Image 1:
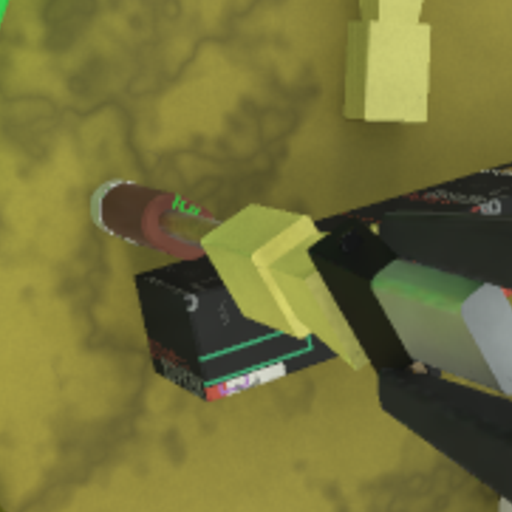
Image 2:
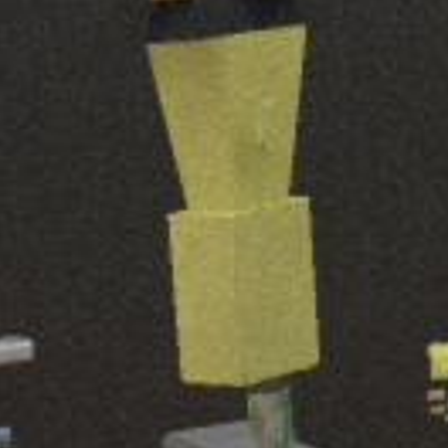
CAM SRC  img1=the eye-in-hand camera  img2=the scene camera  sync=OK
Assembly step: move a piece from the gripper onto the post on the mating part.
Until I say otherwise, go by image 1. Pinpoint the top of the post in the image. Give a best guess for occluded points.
(249, 246)
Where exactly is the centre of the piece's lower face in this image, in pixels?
(248, 260)
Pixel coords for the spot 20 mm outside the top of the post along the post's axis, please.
(308, 263)
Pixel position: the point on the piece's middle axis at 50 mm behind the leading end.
(421, 313)
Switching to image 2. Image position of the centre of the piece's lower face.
(250, 373)
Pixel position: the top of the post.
(268, 387)
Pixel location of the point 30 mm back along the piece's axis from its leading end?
(230, 100)
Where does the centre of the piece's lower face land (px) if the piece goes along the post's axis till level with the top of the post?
(251, 388)
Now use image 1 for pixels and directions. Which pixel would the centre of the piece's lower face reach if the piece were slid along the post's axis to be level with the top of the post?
(244, 258)
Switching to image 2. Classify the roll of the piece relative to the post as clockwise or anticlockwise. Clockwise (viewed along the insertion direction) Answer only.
clockwise
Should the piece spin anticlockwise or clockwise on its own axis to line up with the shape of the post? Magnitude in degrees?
anticlockwise, 31°
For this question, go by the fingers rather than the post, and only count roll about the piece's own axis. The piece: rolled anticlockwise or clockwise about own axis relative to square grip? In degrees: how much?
anticlockwise, 31°
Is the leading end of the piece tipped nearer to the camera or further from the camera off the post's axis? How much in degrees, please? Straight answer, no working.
0°
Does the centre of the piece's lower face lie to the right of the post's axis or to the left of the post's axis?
left
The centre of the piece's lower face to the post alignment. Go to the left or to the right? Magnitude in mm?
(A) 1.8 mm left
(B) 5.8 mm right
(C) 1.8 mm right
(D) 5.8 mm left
C
